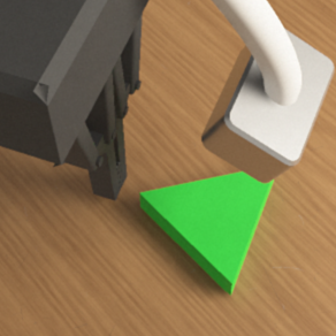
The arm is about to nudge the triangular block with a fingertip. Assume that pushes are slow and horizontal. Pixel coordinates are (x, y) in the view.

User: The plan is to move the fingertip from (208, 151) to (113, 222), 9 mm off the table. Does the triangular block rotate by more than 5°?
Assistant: Yes

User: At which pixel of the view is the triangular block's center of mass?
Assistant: (215, 218)
